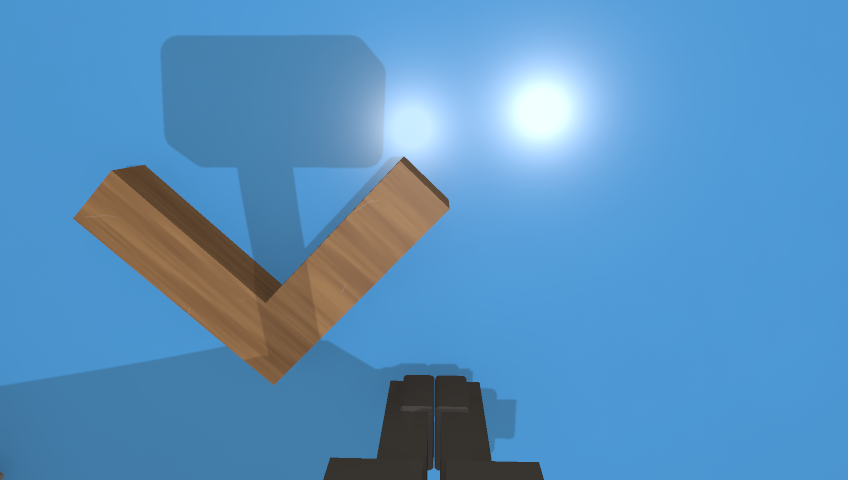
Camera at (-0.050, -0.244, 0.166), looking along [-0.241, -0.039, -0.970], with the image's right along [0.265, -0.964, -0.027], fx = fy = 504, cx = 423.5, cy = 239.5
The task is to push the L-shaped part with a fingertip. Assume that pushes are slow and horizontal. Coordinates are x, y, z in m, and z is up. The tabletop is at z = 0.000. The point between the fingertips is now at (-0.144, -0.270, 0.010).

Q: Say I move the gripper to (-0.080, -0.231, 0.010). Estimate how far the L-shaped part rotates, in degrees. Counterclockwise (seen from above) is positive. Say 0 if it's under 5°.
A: 35
